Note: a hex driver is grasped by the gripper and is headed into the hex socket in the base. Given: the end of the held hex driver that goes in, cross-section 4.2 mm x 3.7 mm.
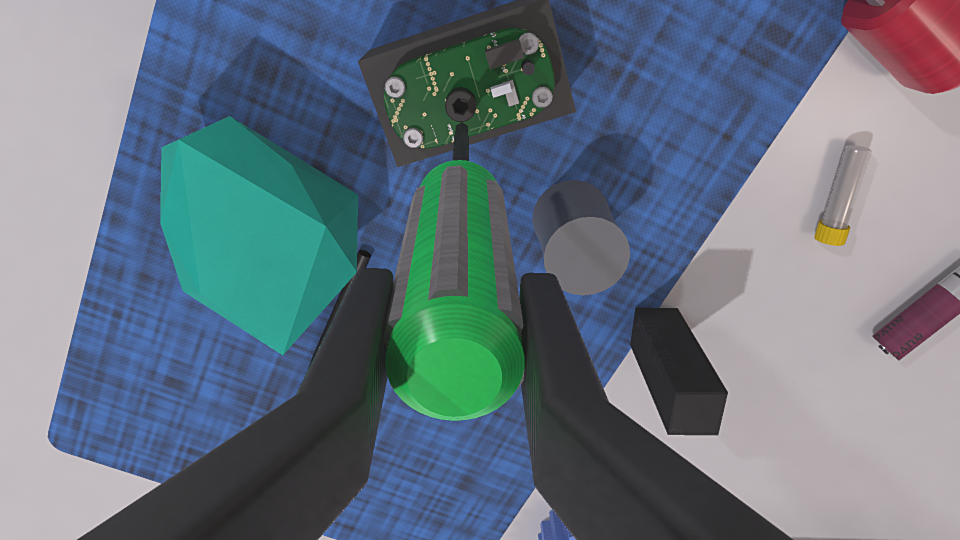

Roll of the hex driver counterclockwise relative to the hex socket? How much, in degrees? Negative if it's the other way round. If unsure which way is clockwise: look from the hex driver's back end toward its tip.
-20
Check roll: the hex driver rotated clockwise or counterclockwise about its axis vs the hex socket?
clockwise
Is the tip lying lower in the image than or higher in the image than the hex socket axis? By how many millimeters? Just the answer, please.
4.8 mm lower
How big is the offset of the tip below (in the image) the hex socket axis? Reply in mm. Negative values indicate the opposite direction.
4.8
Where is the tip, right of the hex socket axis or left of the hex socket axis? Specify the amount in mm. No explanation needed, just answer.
0.3 mm right
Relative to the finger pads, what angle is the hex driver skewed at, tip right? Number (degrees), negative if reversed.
0
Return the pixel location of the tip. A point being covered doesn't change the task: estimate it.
(461, 129)
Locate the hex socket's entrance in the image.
(460, 106)
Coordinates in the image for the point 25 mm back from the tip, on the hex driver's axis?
(461, 151)
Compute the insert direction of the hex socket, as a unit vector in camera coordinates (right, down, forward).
[-0.01, -0.44, 0.90]
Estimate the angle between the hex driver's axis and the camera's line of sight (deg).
14
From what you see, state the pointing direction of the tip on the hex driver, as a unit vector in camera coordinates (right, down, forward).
[-0.01, -0.44, 0.90]
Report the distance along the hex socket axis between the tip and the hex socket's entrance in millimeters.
Hard to tell from nearly end-on: probably 6 to 28 mm. A look from the side would help.
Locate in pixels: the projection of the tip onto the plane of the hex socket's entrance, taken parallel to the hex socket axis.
(461, 122)
